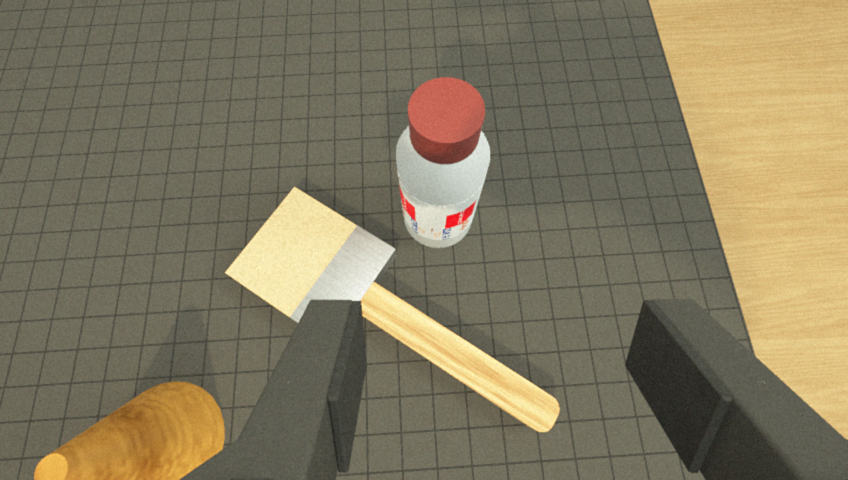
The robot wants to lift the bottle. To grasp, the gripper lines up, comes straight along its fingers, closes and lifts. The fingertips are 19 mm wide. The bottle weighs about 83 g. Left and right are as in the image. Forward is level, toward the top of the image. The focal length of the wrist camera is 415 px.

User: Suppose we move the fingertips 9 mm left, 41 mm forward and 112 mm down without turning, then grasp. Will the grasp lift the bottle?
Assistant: No.
